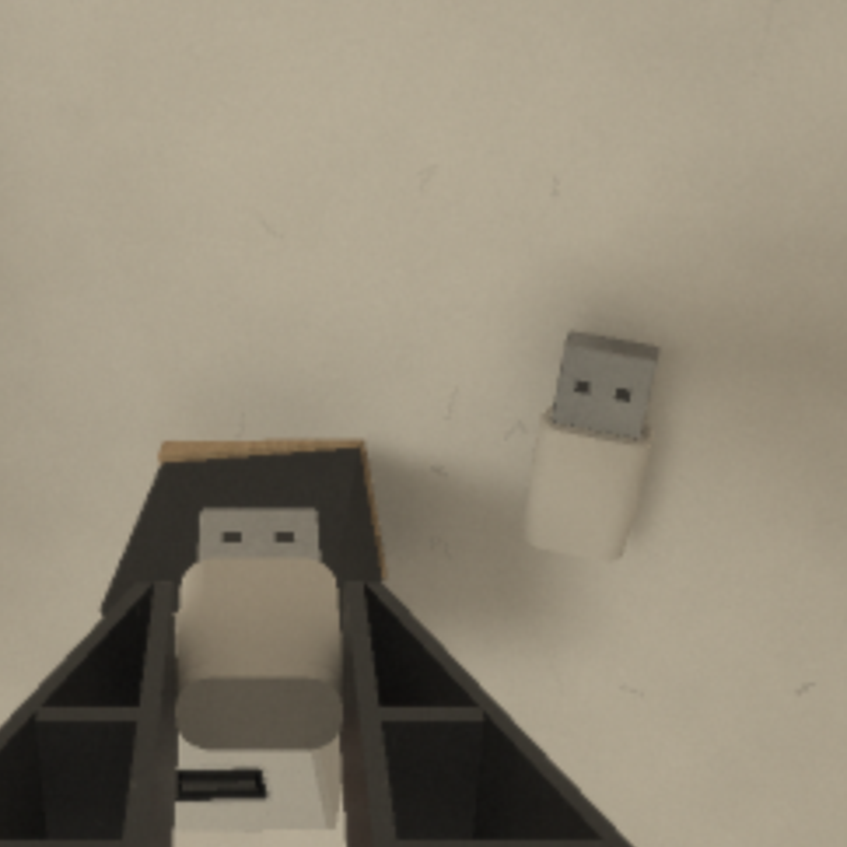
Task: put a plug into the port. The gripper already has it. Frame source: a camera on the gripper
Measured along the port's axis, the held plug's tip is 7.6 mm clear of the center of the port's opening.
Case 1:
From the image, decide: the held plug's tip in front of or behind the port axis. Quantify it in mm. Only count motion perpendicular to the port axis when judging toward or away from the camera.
44 mm in front

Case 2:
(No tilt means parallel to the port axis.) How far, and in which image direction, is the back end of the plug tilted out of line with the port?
9° to the right

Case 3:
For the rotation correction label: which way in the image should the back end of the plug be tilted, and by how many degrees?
Left, 9°

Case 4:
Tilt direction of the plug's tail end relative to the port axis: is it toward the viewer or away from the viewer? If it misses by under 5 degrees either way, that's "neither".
neither

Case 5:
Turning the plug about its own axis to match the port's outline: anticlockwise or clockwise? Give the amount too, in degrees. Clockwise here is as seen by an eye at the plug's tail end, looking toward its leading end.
10 degrees anticlockwise

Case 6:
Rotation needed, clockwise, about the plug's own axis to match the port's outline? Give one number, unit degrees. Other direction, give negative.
-10
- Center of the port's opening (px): (215, 784)
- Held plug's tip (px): (258, 527)
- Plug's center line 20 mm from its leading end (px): (258, 639)
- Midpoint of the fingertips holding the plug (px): (259, 664)
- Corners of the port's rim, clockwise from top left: (163, 770), (261, 768), (268, 799), (171, 801)
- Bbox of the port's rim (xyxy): [163, 768, 268, 801]
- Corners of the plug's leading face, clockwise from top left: (200, 508), (316, 508), (316, 545), (201, 545)
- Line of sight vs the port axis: 44 degrees
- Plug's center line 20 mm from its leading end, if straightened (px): (224, 642)
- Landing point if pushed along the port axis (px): (269, 489)
